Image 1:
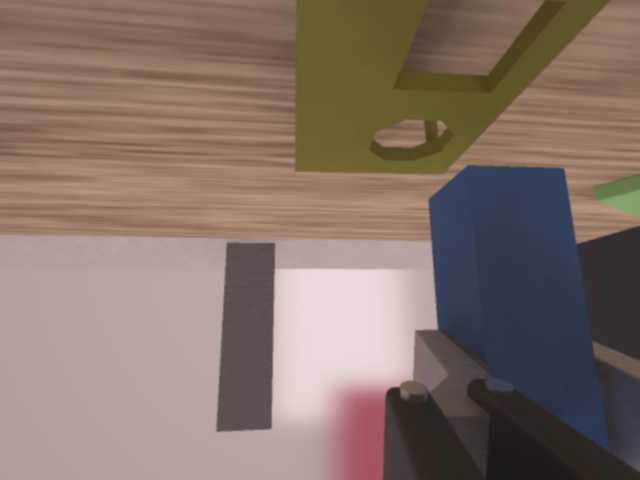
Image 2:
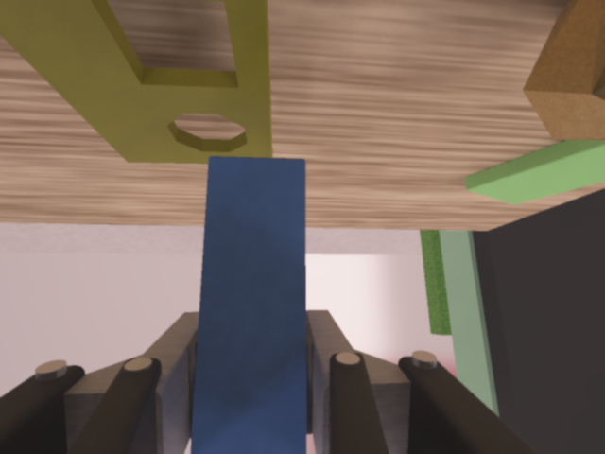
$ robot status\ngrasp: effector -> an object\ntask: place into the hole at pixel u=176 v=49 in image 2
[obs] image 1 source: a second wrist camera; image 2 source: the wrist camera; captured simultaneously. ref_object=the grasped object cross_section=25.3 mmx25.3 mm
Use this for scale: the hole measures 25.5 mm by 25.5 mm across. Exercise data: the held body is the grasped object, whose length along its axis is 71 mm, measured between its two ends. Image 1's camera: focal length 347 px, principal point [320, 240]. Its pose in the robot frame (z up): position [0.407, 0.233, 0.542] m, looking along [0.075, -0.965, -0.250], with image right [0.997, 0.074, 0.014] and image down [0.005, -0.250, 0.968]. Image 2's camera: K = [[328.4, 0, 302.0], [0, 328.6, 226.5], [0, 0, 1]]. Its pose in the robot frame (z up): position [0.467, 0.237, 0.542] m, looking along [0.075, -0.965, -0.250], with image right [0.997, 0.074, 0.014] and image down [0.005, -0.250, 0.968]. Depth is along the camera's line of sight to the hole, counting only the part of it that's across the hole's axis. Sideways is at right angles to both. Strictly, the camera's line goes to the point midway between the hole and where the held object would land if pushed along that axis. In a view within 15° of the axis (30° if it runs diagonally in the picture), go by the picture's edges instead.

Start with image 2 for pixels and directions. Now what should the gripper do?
Tilt the object's back end 2° toward the viewer, pivoting on its tip. Move the object 22.7 mm to the left and 24.0 mm toward the viewer. Then guide it straight in.
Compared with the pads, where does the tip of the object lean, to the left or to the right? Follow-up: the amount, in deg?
Right, 1°
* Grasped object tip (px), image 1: [488, 184]
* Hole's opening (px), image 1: [466, 52]
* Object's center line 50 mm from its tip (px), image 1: [508, 369]
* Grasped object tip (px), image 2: [260, 174]
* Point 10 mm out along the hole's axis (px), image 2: [172, 87]
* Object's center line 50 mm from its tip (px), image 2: [255, 349]
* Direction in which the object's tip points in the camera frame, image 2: [0.00, -0.98, 0.21]
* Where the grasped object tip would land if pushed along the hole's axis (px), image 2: [261, 120]
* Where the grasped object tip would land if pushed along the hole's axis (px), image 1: [480, 126]
